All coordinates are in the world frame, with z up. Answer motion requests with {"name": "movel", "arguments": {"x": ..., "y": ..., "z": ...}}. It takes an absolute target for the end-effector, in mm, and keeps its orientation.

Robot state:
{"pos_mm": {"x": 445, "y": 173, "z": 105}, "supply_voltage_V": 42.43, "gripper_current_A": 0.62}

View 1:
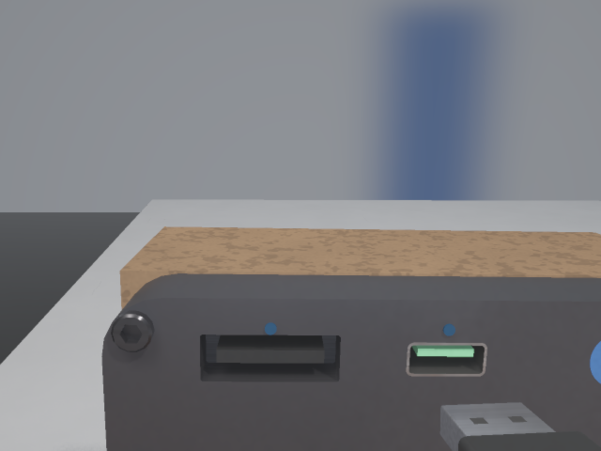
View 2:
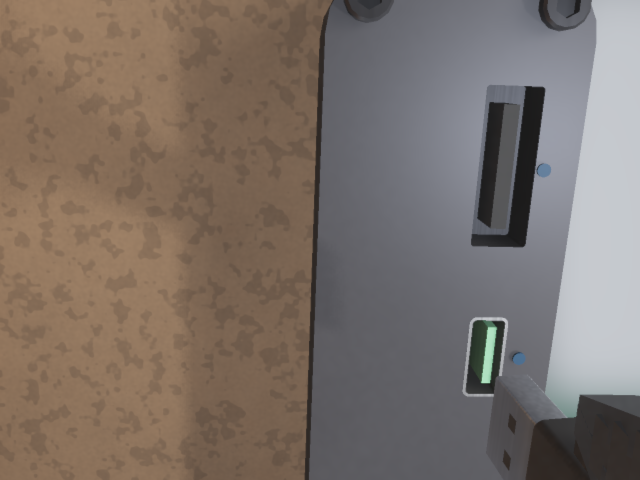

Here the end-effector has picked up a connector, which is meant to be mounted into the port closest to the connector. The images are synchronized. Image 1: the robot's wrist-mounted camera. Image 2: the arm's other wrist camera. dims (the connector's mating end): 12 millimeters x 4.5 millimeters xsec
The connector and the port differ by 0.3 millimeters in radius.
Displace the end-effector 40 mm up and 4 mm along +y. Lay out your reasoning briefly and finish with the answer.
Now at {"x": 445, "y": 173, "z": 105}
Move by {"x": 0, "y": 4, "z": 40}
x: 445 + 0 = 445
y: 173 + 4 = 177
z: 105 + 40 = 145
=> {"name": "movel", "arguments": {"x": 445, "y": 177, "z": 145}}
